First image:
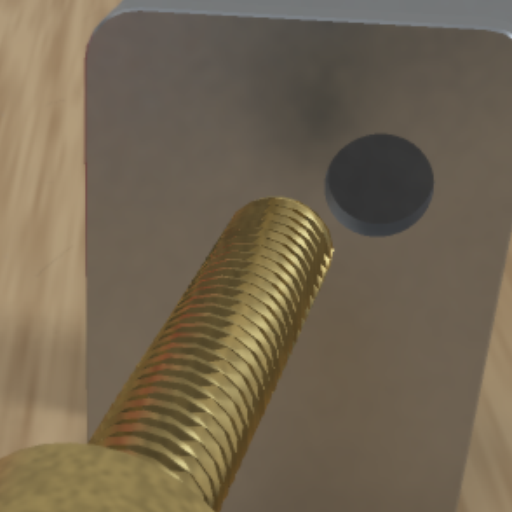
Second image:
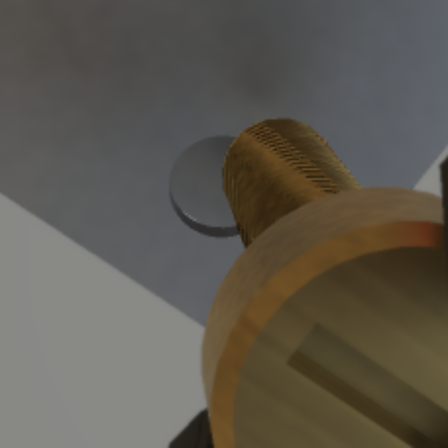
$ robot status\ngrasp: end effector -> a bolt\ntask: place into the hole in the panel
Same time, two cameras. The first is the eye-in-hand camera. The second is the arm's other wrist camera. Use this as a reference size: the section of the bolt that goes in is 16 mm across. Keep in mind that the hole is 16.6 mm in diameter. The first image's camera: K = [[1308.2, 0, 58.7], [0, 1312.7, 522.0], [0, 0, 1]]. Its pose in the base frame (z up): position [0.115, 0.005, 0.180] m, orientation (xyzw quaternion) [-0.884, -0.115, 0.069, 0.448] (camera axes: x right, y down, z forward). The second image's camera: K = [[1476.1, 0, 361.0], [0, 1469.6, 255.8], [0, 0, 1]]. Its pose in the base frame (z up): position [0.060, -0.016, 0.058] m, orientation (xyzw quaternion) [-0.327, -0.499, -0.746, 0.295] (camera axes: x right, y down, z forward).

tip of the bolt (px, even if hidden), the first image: [278, 247]
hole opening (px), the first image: [378, 186]
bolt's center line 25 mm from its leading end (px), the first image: [235, 326]
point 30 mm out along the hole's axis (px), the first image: [361, 268]
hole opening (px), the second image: [222, 187]
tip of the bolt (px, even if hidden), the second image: [278, 172]
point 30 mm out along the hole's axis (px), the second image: [227, 249]
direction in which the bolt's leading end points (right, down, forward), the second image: [-0.16, -0.26, 0.95]
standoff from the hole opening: 25.5 mm
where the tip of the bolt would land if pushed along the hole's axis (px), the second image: [268, 127]
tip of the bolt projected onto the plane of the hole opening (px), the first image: [300, 180]
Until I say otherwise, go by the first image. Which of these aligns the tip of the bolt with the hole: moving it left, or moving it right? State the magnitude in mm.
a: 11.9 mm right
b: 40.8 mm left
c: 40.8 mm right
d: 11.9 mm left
a
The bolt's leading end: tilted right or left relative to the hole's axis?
right
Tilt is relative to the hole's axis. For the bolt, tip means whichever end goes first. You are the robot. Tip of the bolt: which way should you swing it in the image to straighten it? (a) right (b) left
b
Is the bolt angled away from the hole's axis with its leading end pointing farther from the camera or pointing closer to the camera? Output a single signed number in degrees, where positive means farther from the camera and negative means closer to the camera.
-1
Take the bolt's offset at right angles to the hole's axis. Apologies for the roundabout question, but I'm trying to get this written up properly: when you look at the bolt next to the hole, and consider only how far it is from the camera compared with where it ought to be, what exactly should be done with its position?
Move it closer to the camera
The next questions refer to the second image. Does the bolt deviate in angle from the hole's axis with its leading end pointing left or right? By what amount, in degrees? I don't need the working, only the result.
3° left
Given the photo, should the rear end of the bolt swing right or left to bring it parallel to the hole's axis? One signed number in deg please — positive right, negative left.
-3
